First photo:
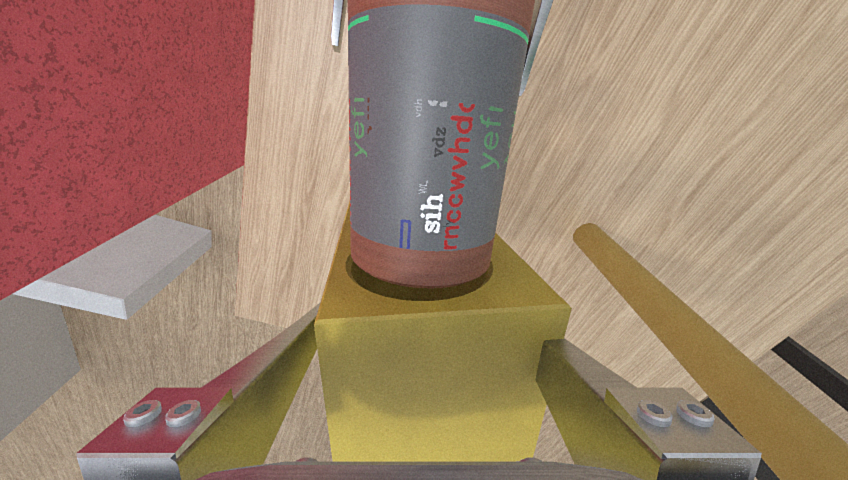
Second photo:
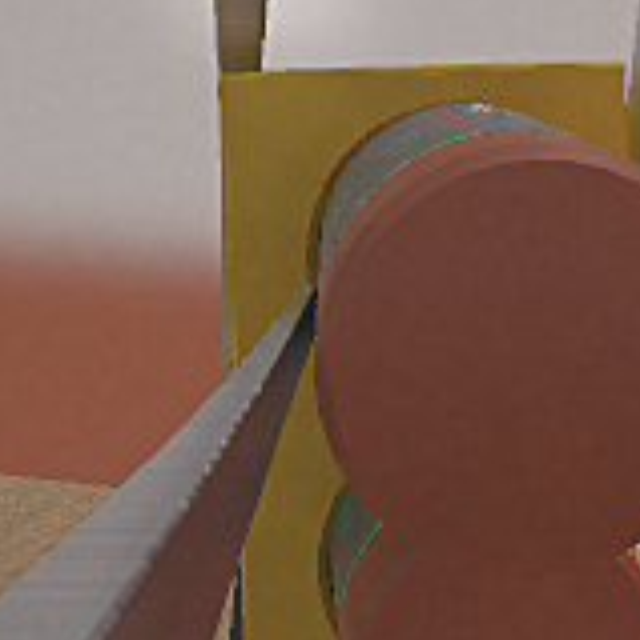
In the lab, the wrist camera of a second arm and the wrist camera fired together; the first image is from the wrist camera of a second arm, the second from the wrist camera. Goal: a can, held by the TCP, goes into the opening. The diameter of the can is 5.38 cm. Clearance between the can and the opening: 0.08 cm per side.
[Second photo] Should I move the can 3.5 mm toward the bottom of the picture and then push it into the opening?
No. Swing the can's back end 3° to the right, pivoting on its leading end. Then make that move, and push it straight in.
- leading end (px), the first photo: (420, 256)
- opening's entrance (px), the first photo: (419, 259)
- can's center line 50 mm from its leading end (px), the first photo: (431, 120)
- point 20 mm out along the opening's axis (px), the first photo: (420, 213)
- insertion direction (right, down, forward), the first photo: [-0.02, 0.92, 0.39]
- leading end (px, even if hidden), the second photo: (461, 237)
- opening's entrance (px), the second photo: (458, 252)
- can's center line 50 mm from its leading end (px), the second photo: (494, 291)
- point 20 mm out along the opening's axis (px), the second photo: (474, 269)
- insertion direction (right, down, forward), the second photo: [-0.18, -0.04, 0.98]
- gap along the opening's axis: 3.4 mm
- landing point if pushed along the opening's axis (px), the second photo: (458, 234)
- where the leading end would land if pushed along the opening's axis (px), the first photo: (420, 263)
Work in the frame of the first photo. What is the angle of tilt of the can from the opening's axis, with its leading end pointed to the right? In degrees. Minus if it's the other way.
-3
